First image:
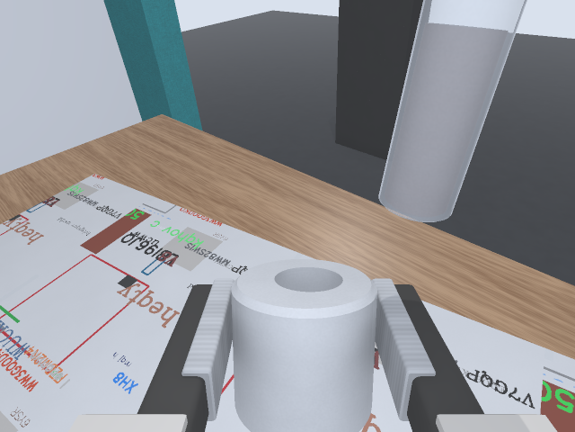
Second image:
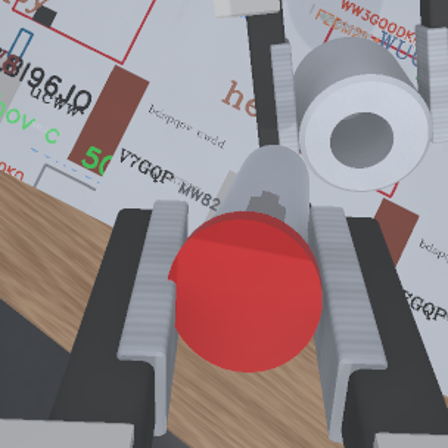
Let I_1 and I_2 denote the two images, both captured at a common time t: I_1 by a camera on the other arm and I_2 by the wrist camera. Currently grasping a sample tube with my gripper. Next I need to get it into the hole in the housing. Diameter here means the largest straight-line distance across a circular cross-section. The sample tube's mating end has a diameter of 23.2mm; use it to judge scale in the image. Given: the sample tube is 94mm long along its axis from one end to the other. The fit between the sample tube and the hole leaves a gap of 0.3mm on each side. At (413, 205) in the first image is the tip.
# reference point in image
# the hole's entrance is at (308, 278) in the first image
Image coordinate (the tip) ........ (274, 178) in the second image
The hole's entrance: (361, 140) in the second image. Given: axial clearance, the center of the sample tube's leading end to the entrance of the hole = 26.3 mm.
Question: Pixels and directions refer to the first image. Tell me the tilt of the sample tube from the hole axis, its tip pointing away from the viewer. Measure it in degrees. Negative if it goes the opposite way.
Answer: 18
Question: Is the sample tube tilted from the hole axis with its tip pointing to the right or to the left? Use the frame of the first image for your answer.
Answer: left
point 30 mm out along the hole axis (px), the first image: (309, 193)
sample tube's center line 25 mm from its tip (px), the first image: (435, 130)
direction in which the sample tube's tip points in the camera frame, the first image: [-0.08, 0.86, 0.50]
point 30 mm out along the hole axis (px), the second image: (378, 184)
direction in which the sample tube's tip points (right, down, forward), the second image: [0.13, -0.08, 0.99]
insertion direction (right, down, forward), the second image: [0.01, -0.40, 0.92]
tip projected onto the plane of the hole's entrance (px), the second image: (270, 141)
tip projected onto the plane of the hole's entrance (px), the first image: (408, 282)
